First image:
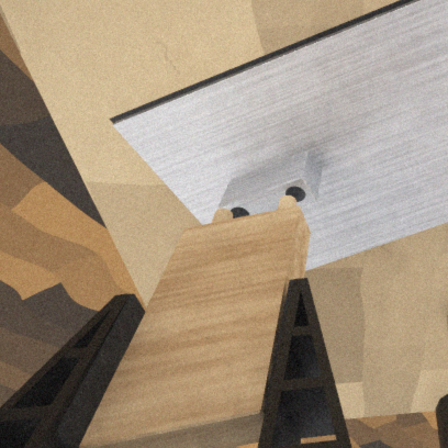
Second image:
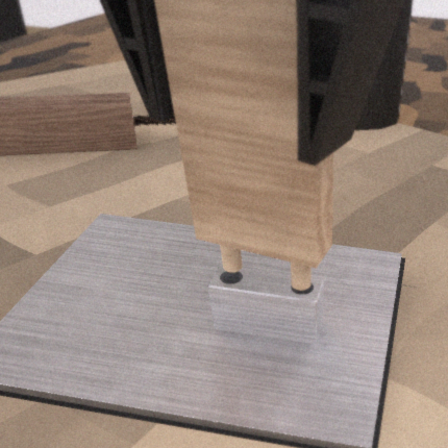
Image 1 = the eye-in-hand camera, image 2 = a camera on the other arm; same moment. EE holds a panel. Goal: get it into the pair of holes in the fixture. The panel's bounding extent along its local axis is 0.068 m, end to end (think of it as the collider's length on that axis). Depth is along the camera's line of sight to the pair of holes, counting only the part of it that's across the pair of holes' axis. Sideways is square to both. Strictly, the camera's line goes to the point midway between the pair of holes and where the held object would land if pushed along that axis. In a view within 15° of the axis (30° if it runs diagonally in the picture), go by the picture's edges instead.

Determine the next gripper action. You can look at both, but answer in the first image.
Roll the panel 11.1 deg anticlockwise, as seen from its tail end. Shift the panel 2.7 mm to the right and 1.3 mm further from the camera. Then guide it straight in.

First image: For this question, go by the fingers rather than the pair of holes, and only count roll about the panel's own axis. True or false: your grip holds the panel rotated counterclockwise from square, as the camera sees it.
True

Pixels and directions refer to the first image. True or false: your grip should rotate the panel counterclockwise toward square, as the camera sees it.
False
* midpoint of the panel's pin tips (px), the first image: [256, 207]
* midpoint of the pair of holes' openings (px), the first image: [267, 204]
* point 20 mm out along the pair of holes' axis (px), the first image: [253, 249]
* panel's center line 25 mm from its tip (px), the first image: [237, 267]
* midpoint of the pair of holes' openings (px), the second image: [266, 282]
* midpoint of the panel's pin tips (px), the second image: [266, 276]
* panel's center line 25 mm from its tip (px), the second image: [259, 187]
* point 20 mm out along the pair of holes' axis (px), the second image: [262, 216]
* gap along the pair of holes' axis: 4.1 mm
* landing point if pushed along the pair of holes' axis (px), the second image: [267, 289]
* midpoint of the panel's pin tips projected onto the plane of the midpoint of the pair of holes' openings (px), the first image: [259, 198]

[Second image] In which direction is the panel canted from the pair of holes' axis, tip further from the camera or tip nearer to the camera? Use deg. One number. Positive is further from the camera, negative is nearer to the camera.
-0.8
